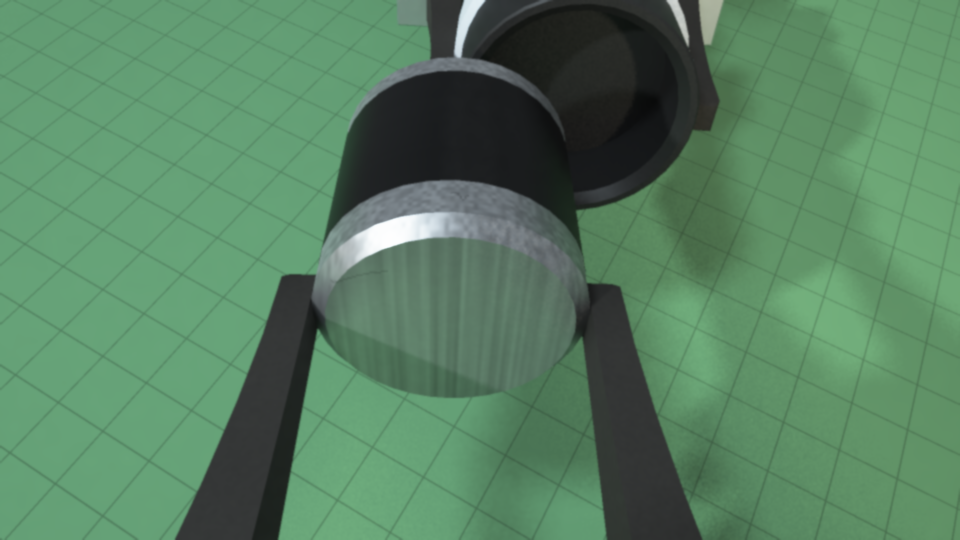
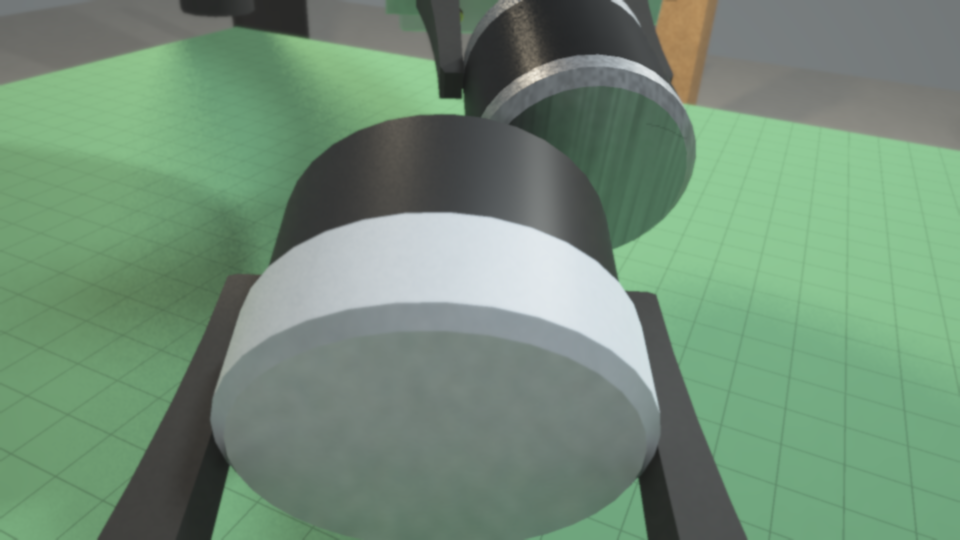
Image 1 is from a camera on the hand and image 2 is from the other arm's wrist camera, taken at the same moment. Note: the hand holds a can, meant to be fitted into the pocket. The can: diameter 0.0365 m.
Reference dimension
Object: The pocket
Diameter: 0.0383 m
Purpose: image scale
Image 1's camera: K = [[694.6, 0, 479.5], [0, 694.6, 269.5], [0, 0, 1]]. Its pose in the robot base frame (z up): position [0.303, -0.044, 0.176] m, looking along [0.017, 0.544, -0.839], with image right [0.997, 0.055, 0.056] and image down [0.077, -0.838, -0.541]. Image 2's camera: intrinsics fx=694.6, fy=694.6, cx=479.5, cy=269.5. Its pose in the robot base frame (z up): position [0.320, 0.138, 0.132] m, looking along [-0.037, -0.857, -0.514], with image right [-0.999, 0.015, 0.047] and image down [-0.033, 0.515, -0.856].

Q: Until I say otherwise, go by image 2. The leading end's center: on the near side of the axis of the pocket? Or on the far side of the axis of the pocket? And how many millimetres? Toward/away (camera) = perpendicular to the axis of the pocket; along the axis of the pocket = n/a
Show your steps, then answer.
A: Image 2: leading end at (584,179), pocket at (446,249)
Image 1: leading end at (456,150), pocket at (575,115)
Let g be the gap along the axis, d the offset away from image 2's camera, and s the offset to the right in image 2
s ≈ 21.2 mm
In image 2 it looks 12.1 mm out along the axis: 0.69 g - 0.71 d + 0.11 s = 12.1
In image 1 it looks 2.7 mm out along the axis: 0.5 g + 0.79 d - 0.34 s = 2.7
Solving: g = 16.4 mm, d = 2.2 mm
Answer: far side, 2.2 mm
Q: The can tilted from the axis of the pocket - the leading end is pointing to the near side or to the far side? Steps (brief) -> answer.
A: Leading end at (584,179)
30 mm back along its center line: (558,88)
If it were straight, that would be at (567,80)
The difference has a component of 6.9 px to the far side
At about 4.67 px/mm, that's 6.9 / 4.67 = 1.5 mm
Its rear end leans asin(1.5 / 30) = 3° that way, so its leading end points to the near side
Answer: near side
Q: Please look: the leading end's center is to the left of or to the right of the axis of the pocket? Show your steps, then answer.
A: Leading end at (584,179), pocket at (446,249)
Gap along the axis ≈ 16.2 mm
Pushed straight in, it lands at (596,250)
Its miss has a component of 149.2 px right
Scale that way ≈ 7.03 px/mm
Offset = 149.2 / 7.03 = 21.2 mm
Answer: right
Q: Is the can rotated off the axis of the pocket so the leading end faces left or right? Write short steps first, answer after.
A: Leading end at (584,179)
30 mm back along its center line: (558,88)
If it were straight, that would be at (567,80)
The difference has a component of 8.7 px left
At about 5.3 px/mm, that's 8.7 / 5.3 = 1.6 mm
Its rear end leans asin(1.6 / 30) = 3° that way, so its leading end points right
Answer: right
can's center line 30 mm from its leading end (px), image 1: (452,279)
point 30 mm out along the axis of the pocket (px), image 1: (587,213)
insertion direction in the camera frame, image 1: [0.04, -0.67, 0.74]
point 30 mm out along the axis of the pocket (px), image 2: (452,128)
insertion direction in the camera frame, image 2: [0.00, 0.71, -0.70]
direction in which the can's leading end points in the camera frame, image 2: [0.05, 0.67, -0.74]
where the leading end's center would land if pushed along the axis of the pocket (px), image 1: (462,102)
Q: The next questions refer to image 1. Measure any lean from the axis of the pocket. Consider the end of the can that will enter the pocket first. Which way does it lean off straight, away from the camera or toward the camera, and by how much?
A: Toward the camera, 4°
